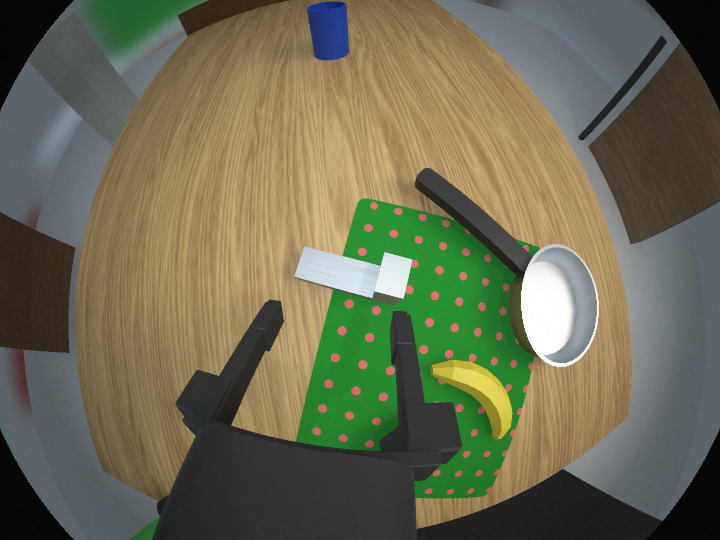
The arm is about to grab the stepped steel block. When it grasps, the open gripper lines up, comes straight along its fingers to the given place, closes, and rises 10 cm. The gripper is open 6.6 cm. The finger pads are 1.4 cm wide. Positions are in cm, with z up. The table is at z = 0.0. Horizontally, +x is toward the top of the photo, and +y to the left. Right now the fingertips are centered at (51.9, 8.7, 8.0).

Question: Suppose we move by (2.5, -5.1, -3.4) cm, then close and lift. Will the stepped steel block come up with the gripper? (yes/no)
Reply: yes
